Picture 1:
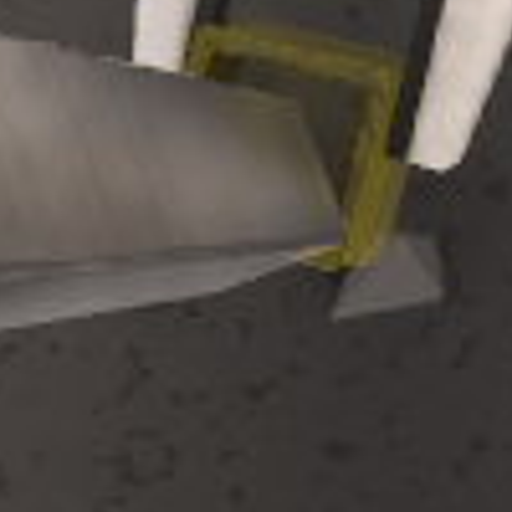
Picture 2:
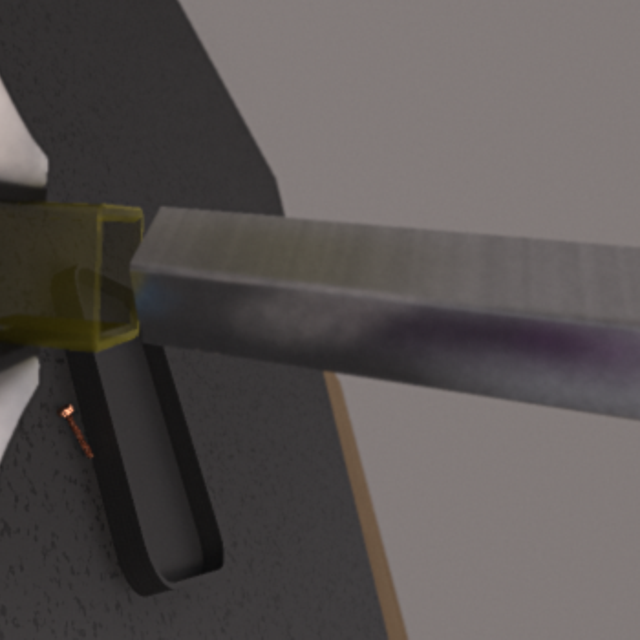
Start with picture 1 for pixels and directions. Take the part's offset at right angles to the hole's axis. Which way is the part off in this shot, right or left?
It's off to the left.
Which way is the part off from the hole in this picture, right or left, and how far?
Left, 0.9 mm
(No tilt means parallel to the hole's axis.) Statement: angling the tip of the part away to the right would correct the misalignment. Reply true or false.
false
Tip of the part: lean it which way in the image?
Left
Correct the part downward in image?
No
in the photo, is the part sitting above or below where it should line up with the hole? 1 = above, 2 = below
2
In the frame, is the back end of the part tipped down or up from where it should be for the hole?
up
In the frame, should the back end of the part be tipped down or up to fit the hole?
down
